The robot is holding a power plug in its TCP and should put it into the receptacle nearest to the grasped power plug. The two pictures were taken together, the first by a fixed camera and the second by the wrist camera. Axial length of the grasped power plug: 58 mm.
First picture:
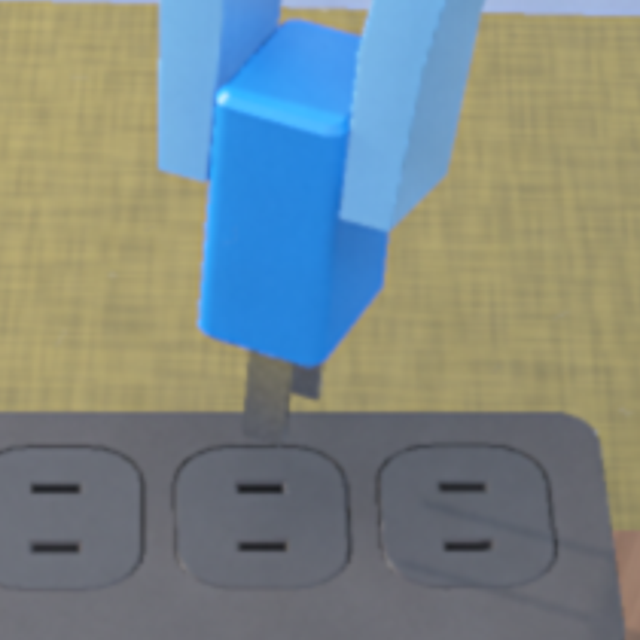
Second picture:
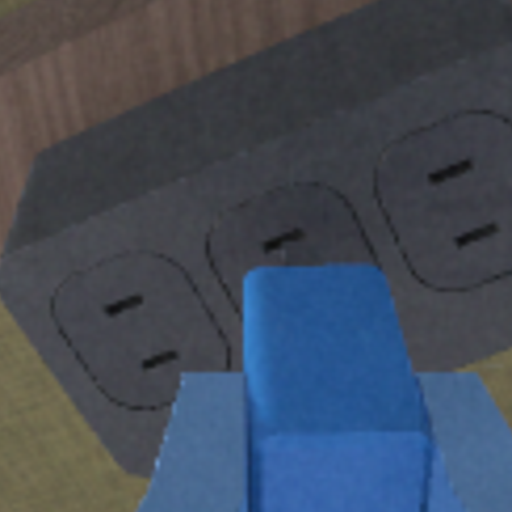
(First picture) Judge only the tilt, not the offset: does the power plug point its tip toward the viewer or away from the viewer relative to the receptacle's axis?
toward
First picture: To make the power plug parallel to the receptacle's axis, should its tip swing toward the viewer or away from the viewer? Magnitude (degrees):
4.4° away
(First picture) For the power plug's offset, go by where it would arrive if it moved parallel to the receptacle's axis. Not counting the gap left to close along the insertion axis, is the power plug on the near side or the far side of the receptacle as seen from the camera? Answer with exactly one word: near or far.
far
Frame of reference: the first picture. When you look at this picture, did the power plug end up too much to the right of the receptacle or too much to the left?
right
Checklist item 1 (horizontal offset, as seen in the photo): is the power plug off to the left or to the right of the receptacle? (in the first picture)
Right
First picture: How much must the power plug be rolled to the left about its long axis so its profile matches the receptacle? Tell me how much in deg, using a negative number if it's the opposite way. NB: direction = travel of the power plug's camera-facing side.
-25.1
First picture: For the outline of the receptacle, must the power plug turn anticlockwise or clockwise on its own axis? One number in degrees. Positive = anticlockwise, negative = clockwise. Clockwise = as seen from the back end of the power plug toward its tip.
25.1
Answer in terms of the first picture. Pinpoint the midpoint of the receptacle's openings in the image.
(261, 515)
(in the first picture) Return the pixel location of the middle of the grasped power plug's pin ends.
(281, 416)
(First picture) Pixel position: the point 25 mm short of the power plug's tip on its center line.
(295, 270)
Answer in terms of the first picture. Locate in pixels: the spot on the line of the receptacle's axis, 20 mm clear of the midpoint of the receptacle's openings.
(264, 408)
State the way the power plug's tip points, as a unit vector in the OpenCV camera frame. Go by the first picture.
[-0.09, 0.84, 0.53]
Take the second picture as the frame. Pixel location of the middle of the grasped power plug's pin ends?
(303, 282)
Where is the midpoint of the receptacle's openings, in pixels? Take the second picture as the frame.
(299, 272)
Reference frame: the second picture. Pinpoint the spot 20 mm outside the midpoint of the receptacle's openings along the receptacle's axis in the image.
(305, 345)
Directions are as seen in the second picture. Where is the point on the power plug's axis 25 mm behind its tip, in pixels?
(316, 372)
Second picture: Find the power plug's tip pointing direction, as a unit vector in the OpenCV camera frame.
[-0.03, -0.44, 0.90]
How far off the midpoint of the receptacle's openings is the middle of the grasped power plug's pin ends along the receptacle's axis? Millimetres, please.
13.3 mm
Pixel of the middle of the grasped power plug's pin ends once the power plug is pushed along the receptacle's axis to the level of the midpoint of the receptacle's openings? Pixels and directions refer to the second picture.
(299, 237)
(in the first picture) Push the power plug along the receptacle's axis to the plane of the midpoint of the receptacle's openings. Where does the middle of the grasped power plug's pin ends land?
(279, 487)
